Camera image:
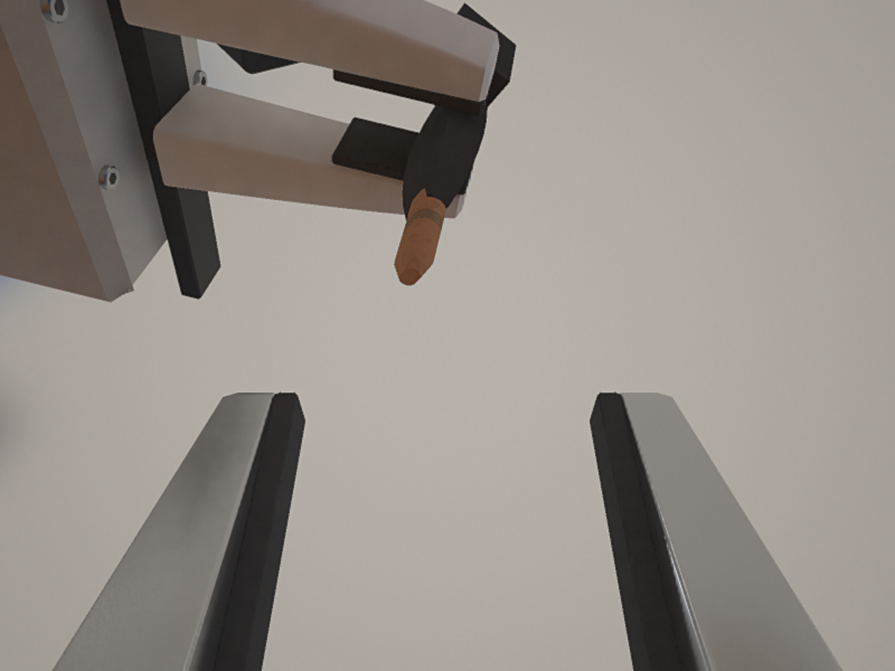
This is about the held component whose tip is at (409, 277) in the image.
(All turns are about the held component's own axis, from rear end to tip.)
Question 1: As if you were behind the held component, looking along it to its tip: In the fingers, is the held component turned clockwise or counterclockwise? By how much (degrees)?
counterclockwise, 27°
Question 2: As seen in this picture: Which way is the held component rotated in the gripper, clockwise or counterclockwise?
clockwise
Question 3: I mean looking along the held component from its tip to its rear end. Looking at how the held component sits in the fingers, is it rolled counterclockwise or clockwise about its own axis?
clockwise
